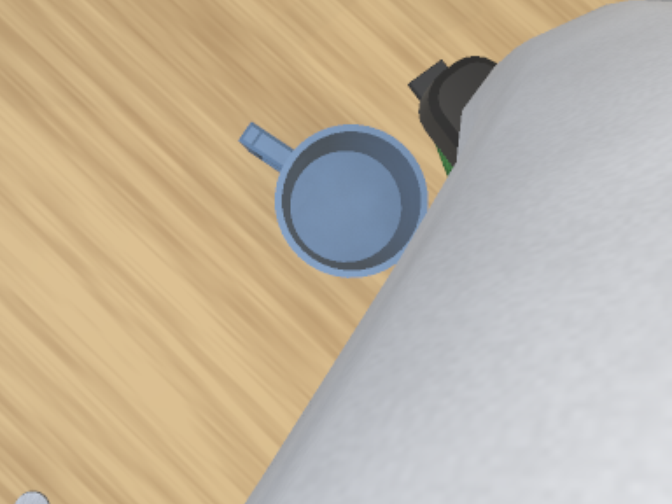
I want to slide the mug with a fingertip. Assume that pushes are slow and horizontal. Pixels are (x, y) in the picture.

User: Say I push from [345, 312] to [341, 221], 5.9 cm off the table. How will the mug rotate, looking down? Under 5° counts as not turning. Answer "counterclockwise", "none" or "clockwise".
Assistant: none
